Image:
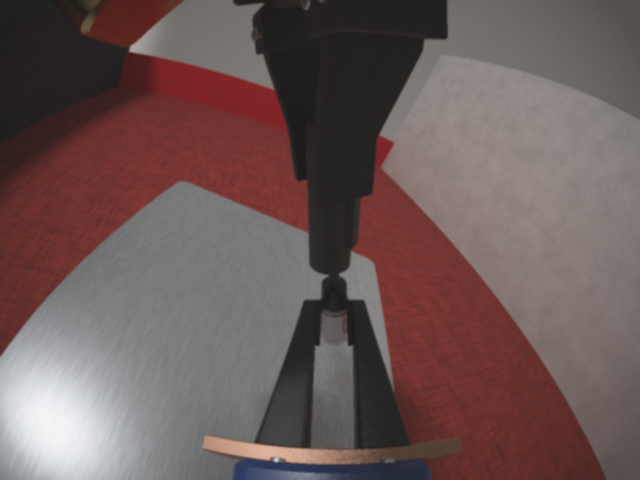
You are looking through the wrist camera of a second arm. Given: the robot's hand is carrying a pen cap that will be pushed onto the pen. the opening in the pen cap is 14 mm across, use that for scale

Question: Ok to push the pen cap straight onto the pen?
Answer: No. Tilt the pen cap's back end 2° to the left and 5° toward the viewer, pivoting on its leading end. Move the pen cap 1.7 mm to the right and 0.8 mm away from the viewer. Then push it straight on.
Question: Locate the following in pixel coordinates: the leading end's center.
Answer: (329, 263)
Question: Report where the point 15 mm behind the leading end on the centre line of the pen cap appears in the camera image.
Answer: (330, 232)
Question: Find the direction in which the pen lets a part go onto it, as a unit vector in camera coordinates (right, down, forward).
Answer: [0.03, 0.81, 0.59]
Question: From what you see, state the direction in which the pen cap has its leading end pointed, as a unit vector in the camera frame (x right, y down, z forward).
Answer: [-0.01, 0.86, 0.52]
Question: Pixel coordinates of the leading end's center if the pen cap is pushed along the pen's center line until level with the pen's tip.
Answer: (329, 271)
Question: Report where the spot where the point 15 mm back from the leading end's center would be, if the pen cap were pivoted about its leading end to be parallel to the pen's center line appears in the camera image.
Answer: (329, 233)
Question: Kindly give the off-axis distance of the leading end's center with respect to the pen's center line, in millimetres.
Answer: 1.9 mm
